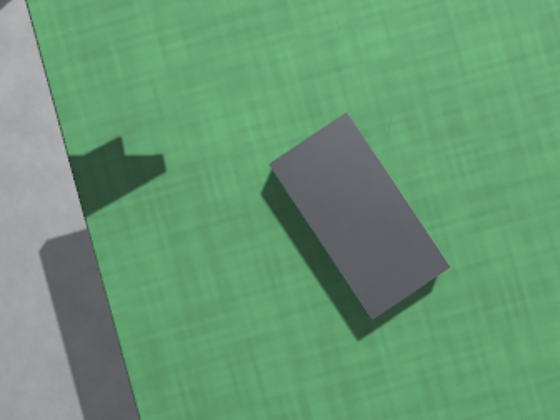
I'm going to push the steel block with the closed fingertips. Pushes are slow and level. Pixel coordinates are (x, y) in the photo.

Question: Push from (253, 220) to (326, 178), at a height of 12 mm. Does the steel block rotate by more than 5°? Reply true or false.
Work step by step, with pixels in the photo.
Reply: In the photo, it goes mostly right.
The center of mass is at (359, 212).
The push's line passes above the center of mass.
Pushing right, above the center of mass, turns it clockwise.
Answer: true
